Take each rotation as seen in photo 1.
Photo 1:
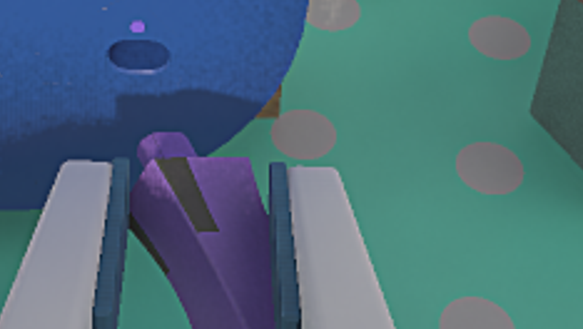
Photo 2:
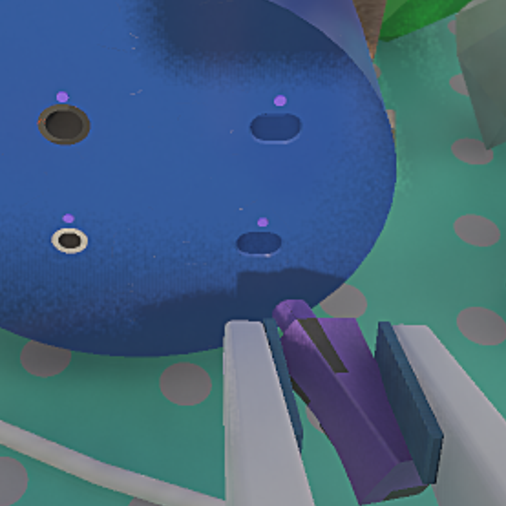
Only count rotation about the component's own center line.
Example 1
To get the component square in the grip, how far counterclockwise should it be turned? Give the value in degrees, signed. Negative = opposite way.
28.9
